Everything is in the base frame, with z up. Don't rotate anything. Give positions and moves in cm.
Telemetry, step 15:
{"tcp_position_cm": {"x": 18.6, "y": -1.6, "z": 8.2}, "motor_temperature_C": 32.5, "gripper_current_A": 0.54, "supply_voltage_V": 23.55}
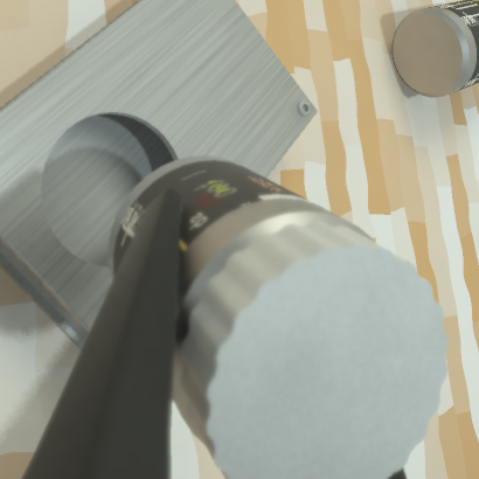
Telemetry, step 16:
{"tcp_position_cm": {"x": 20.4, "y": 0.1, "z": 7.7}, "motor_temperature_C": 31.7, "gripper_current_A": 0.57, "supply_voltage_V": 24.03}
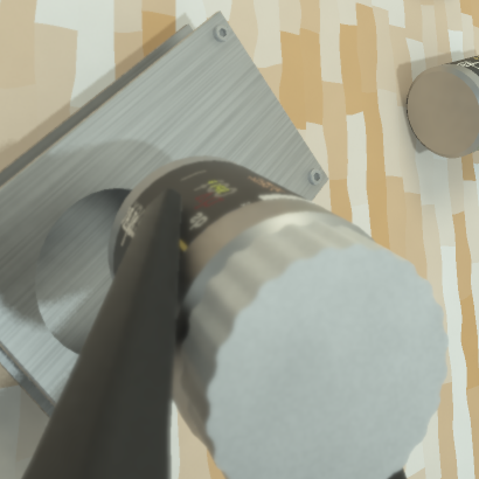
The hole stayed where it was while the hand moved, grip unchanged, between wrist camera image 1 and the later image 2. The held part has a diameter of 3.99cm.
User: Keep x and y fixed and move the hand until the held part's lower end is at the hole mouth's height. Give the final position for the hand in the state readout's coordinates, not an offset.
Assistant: {"x": 20.4, "y": 0.1, "z": 4.8}

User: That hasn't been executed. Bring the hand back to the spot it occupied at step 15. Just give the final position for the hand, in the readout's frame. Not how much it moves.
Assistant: {"x": 18.6, "y": -1.6, "z": 8.2}

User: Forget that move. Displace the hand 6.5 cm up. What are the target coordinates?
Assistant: {"x": 20.4, "y": 0.1, "z": 14.2}
